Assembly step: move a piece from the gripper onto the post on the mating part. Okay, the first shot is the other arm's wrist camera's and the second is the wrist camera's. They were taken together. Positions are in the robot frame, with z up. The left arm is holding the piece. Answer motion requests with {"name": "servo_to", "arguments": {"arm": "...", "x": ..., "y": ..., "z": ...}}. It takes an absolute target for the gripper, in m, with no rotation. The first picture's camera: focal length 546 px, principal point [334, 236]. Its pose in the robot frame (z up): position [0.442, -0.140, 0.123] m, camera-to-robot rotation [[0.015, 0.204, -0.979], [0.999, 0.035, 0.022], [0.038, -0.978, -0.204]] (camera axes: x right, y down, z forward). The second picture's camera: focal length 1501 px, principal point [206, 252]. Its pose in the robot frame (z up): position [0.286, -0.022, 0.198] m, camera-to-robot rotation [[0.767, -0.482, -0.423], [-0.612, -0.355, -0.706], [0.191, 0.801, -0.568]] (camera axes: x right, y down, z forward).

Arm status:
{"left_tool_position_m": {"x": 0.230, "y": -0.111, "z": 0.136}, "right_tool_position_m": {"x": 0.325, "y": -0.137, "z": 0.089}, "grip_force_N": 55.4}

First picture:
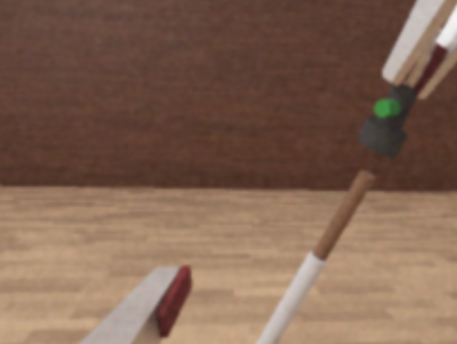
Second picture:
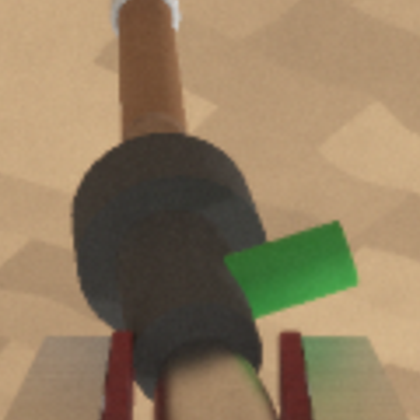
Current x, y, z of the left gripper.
{"x": 0.230, "y": -0.111, "z": 0.136}
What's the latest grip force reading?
55.4 N
